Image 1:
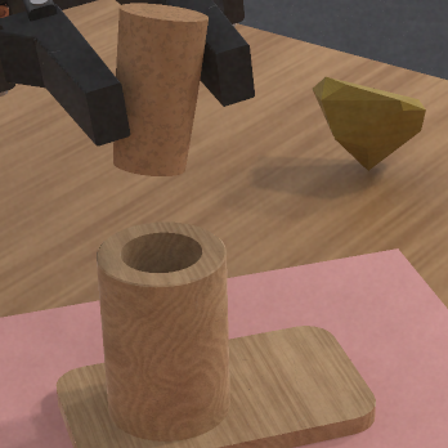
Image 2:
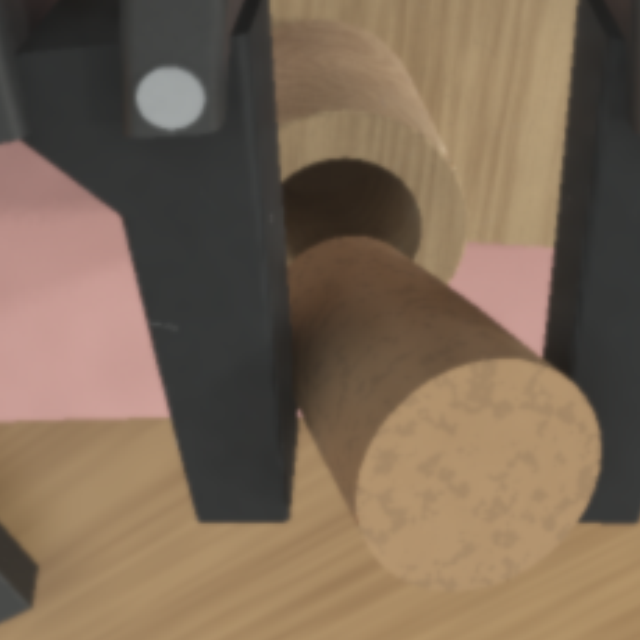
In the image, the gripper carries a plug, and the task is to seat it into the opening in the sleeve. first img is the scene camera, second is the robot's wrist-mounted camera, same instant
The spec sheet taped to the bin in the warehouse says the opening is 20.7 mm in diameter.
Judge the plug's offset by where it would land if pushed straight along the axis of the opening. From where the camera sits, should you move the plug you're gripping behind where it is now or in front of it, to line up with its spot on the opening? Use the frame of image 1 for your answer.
In front
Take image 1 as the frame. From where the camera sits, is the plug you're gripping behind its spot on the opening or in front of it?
Behind
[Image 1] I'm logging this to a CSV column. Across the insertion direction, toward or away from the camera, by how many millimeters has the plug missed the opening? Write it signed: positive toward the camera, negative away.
-1
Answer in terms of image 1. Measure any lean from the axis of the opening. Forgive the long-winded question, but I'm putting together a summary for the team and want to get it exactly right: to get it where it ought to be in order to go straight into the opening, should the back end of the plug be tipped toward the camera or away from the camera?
Toward
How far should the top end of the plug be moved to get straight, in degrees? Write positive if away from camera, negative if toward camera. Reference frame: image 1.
-11°
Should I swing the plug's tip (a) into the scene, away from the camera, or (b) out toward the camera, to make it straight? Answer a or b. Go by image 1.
a
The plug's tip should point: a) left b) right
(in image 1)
b
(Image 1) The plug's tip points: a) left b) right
a
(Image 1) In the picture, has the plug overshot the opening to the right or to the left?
It has overshot to the left.
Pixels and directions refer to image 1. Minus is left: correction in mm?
2 mm
